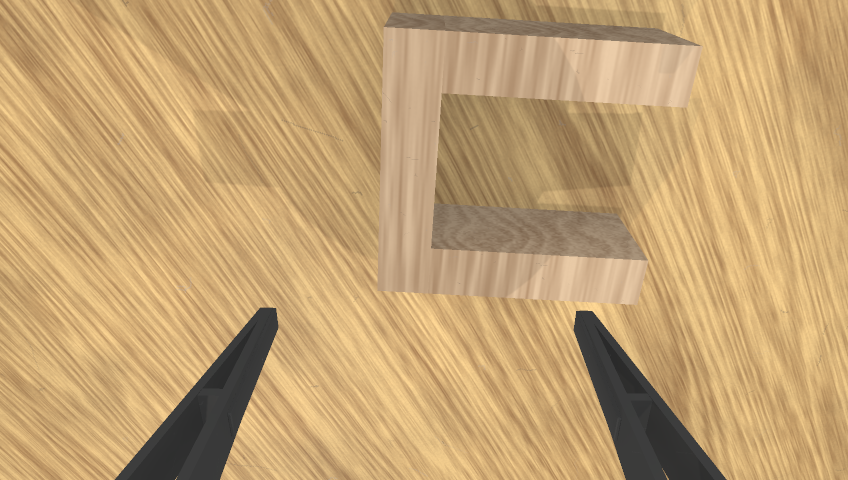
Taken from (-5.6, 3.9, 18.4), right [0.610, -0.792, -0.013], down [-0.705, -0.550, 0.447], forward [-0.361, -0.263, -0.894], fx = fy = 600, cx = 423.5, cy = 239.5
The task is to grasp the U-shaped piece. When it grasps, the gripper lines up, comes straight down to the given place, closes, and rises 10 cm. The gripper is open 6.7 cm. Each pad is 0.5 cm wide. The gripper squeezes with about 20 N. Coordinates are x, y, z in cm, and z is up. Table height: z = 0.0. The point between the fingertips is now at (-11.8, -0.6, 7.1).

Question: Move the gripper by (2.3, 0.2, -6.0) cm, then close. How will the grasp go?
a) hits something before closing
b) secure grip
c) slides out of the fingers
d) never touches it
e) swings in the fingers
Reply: b
